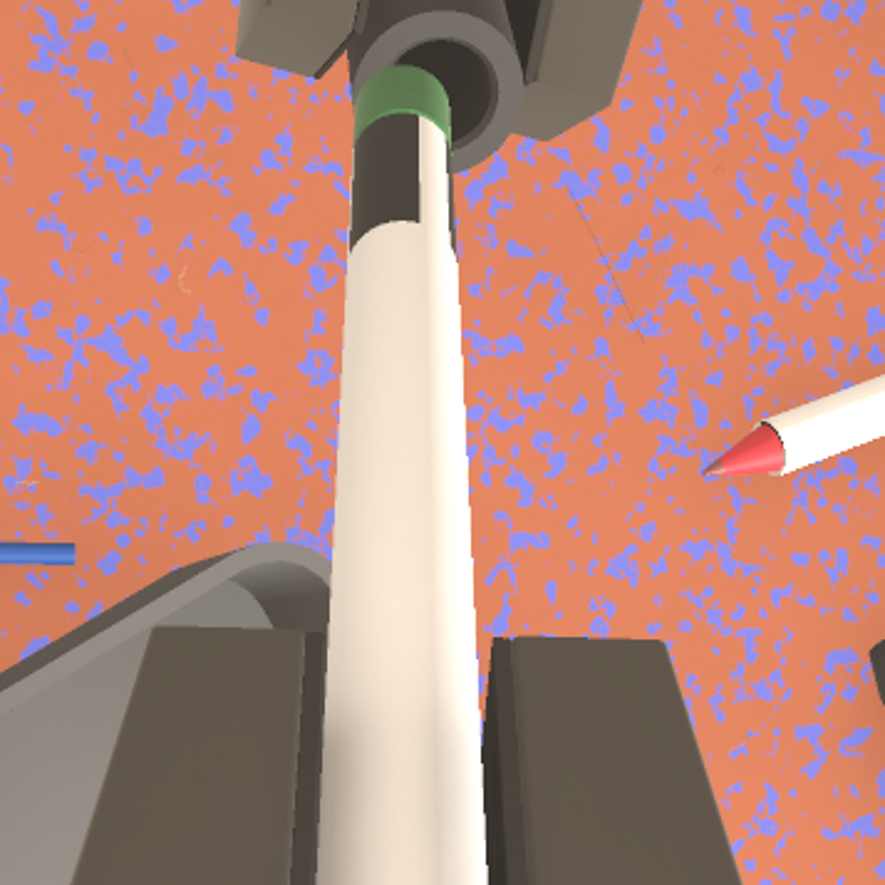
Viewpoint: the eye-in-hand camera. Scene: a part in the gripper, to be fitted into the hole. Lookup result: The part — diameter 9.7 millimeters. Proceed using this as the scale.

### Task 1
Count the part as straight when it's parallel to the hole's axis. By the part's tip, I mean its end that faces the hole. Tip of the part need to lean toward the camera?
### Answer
Yes

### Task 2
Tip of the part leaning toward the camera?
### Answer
No

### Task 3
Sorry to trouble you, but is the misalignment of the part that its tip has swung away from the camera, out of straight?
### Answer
Yes

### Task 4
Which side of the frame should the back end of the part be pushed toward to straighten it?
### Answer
Right

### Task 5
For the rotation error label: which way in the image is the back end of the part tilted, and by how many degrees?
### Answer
Left, 3°

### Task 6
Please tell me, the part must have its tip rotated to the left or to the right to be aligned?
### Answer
To the left.

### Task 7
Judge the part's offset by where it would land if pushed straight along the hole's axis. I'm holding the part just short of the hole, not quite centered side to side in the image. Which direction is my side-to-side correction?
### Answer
Rightward.
